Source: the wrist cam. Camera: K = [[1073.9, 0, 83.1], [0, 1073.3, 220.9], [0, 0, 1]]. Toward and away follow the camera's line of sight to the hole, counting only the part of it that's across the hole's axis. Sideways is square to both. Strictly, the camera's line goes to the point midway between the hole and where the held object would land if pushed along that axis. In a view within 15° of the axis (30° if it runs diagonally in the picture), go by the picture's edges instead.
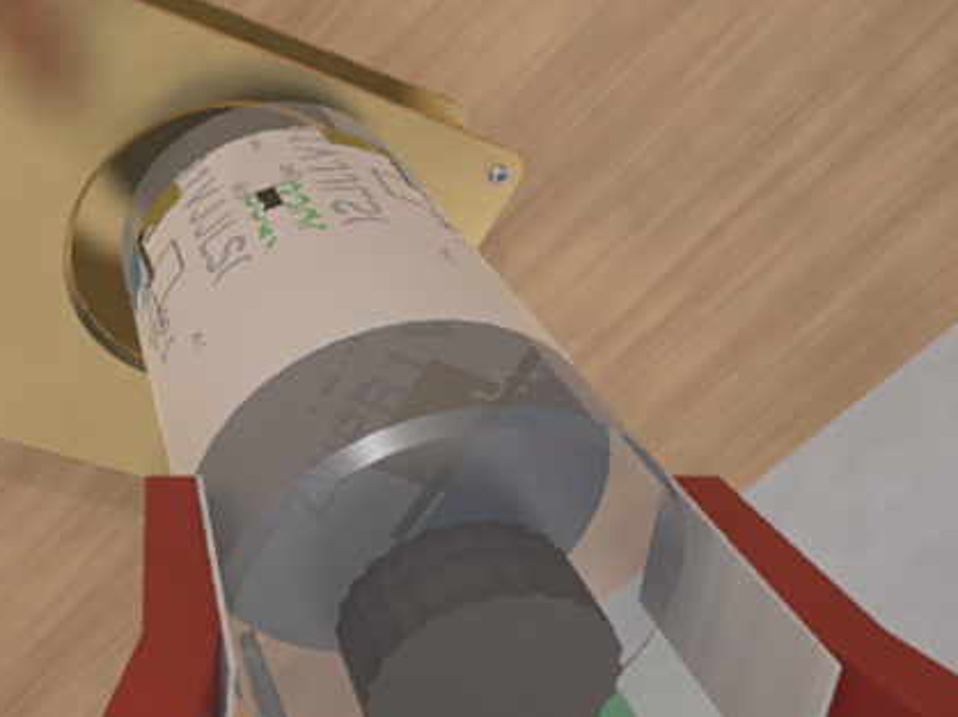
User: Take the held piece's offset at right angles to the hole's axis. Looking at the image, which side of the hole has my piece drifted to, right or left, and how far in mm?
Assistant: Right, 9.8 mm

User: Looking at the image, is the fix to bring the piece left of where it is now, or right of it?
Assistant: The fix is to bring it left.
